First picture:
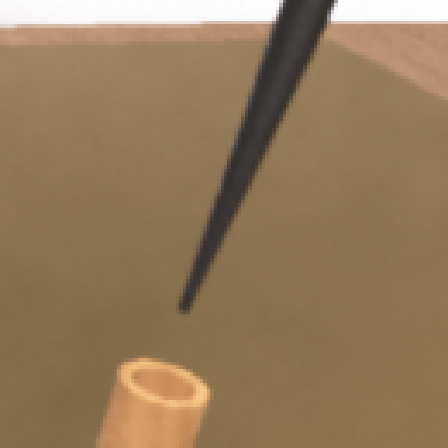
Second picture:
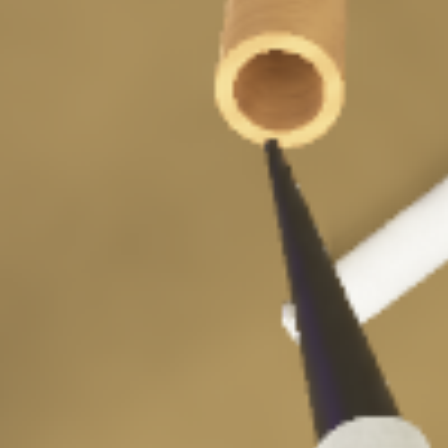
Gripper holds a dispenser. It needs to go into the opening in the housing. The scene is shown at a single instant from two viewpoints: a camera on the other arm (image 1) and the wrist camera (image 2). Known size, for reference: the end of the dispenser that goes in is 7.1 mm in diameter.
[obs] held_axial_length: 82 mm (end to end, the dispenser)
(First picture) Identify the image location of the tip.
(182, 311)
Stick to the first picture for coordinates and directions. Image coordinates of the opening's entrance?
(164, 383)
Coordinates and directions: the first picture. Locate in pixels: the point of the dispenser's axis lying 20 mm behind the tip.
(241, 168)
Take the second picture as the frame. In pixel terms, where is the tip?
(271, 145)
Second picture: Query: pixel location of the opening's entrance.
(279, 91)
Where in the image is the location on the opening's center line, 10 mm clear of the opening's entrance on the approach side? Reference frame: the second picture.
(273, 145)
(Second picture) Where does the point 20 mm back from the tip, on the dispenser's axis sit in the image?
(309, 267)
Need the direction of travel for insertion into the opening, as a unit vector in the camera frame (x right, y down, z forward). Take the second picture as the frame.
[0.00, -0.66, 0.76]
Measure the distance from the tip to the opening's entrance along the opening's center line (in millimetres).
10.5
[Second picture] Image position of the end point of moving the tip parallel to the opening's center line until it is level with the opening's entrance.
(277, 88)
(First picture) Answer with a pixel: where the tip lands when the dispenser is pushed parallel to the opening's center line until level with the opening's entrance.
(161, 382)
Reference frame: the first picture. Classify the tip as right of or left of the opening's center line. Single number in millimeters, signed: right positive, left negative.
-0.4
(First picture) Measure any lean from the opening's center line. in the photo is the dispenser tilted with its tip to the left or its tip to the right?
left
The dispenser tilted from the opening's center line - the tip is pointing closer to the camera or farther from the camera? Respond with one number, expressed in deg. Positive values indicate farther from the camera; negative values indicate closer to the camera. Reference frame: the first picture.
-10
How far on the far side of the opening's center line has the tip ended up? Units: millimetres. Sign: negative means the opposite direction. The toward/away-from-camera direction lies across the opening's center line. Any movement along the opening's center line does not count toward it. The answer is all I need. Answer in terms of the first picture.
0.0
